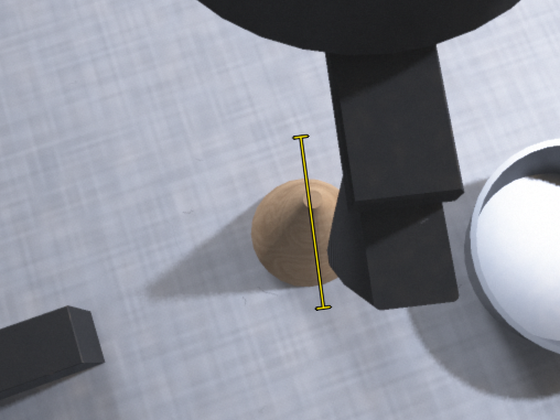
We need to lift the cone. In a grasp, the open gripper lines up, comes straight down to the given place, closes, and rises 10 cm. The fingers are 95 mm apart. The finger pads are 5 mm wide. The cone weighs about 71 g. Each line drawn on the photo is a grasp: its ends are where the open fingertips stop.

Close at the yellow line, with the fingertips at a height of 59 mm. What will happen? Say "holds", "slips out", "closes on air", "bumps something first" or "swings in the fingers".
holds
